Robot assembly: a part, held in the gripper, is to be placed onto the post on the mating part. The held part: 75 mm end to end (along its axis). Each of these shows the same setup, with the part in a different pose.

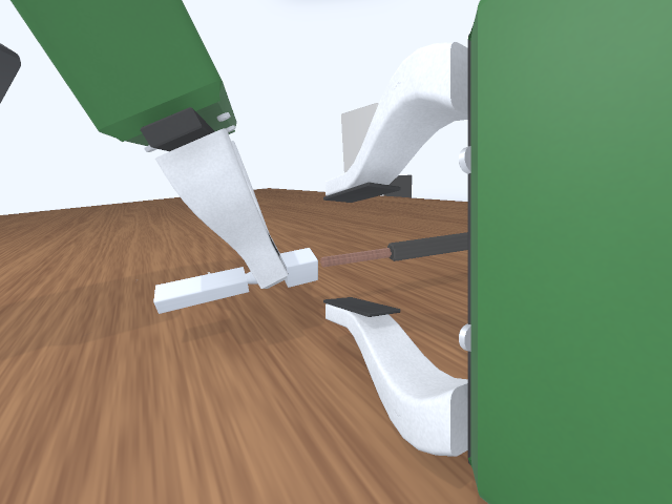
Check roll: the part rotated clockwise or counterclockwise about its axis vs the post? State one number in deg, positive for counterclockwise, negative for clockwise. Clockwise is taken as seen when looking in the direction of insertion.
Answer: -17.5

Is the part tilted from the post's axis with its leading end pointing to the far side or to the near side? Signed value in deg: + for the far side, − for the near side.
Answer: 6.8

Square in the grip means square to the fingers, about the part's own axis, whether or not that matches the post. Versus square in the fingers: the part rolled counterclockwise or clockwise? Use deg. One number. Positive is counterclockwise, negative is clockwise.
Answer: -17.6

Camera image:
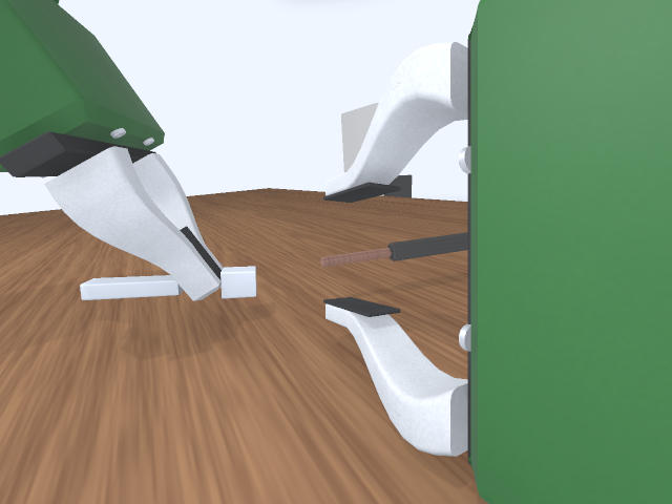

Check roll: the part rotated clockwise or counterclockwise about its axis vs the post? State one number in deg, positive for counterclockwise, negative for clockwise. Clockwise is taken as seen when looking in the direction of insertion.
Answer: 6.1

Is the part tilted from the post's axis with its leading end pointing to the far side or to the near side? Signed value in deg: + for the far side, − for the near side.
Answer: 1.3

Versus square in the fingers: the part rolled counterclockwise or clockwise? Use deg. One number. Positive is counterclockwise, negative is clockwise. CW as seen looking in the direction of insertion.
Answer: 6.1
